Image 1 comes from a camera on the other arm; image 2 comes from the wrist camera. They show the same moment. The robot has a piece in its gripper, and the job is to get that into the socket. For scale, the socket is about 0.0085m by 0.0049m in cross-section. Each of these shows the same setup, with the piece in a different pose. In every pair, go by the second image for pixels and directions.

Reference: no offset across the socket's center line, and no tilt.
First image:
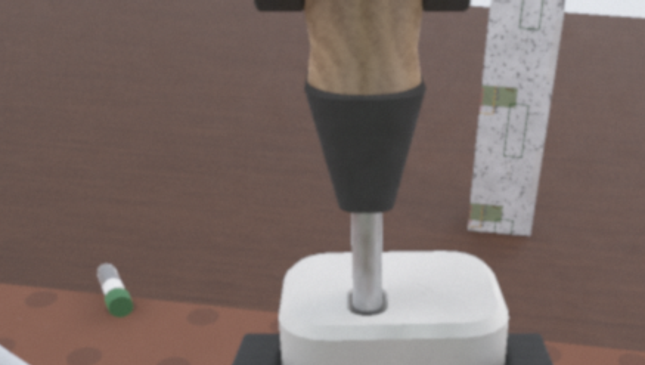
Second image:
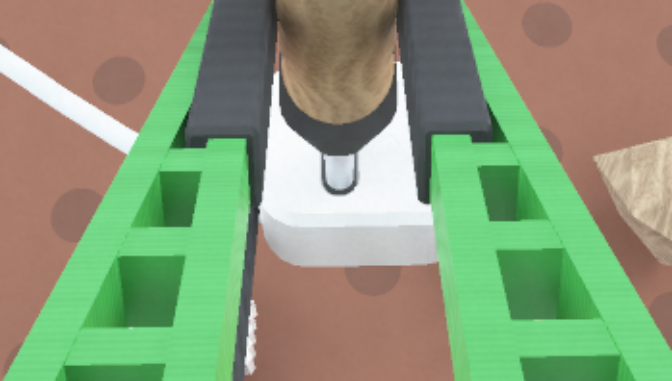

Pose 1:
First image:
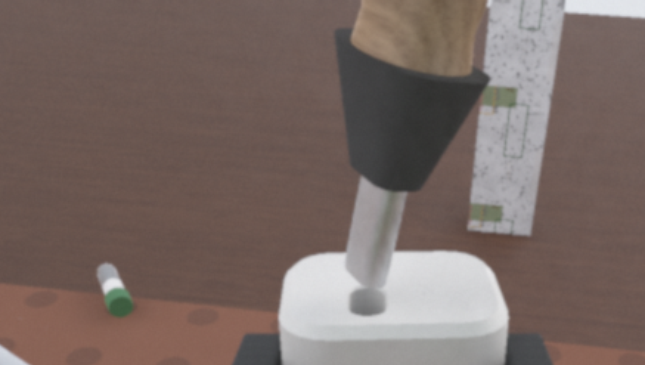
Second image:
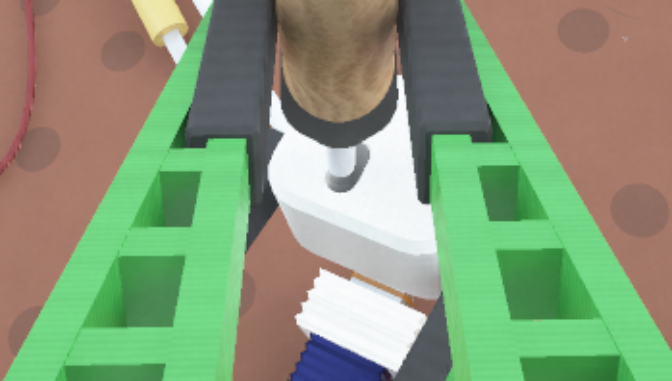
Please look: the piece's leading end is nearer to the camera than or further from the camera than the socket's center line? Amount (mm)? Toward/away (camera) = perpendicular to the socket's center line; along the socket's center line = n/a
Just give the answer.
0 mm

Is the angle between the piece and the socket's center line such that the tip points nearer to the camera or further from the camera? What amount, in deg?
9.4° further

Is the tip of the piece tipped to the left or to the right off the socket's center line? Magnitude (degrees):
6.6° left

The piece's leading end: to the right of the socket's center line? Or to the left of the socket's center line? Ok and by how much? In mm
0 mm

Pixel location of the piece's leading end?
(340, 152)

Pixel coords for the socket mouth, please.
(347, 165)

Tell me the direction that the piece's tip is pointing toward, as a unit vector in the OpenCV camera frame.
[0.01, 0.52, 0.86]

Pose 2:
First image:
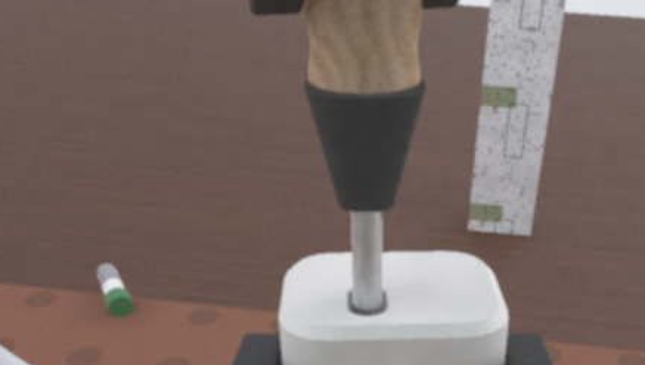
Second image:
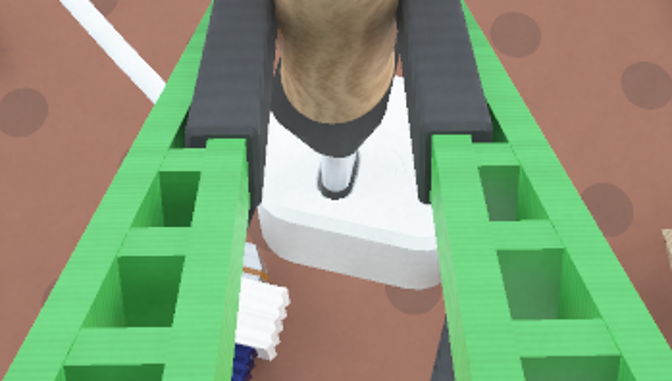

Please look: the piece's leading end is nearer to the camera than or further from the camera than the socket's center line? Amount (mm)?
0 mm

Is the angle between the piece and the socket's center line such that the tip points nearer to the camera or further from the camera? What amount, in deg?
0.2° nearer

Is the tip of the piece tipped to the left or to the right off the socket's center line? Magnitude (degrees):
0.1° left

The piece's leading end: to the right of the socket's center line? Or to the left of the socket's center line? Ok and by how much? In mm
0 mm

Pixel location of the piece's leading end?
(339, 167)

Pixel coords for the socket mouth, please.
(338, 170)

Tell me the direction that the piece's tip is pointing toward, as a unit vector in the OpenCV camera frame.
[0.00, 0.57, 0.82]

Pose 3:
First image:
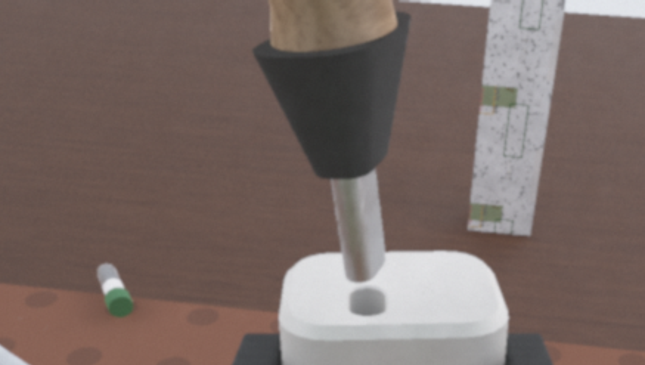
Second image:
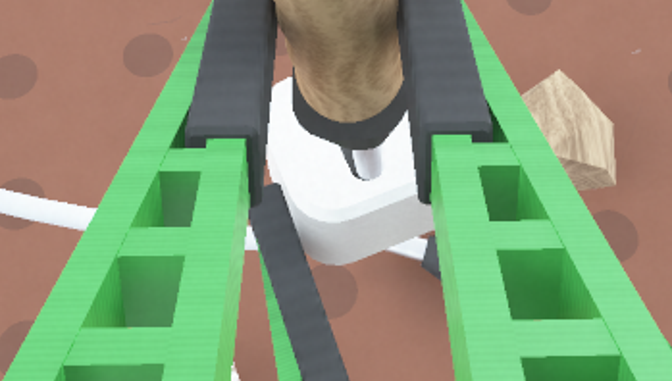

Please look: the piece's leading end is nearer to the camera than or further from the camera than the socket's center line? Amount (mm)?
4 mm nearer

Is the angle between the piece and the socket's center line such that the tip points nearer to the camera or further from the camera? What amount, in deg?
4.7° further

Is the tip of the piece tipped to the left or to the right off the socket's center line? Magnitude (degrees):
4.7° right

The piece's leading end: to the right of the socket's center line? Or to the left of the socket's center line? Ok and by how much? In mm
1 mm right

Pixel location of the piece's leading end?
(370, 155)

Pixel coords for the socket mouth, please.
(361, 154)

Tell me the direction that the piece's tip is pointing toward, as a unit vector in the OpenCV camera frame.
[0.10, 0.53, 0.84]

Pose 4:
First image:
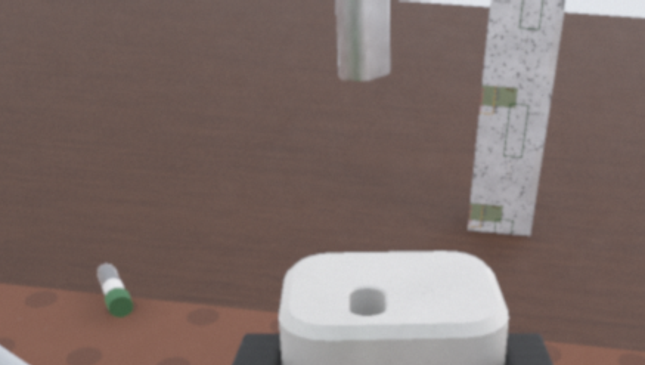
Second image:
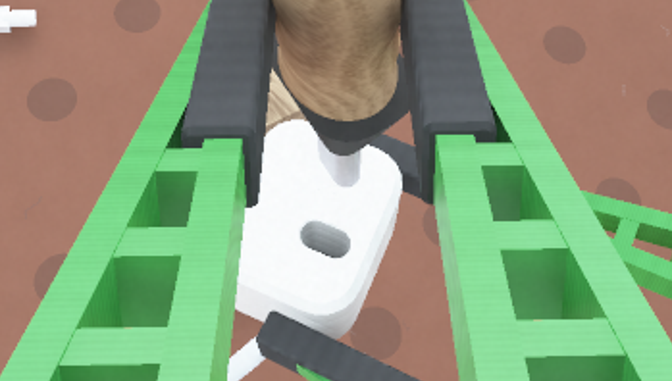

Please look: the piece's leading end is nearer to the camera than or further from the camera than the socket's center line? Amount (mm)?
0 mm

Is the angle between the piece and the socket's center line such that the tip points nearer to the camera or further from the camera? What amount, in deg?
0.2° further

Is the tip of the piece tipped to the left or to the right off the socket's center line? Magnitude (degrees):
2.1° right

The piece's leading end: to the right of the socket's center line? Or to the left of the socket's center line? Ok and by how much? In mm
1 mm right

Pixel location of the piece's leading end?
(339, 165)

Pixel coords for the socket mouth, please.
(325, 238)

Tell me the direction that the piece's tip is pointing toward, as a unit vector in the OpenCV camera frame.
[0.00, 0.56, 0.83]
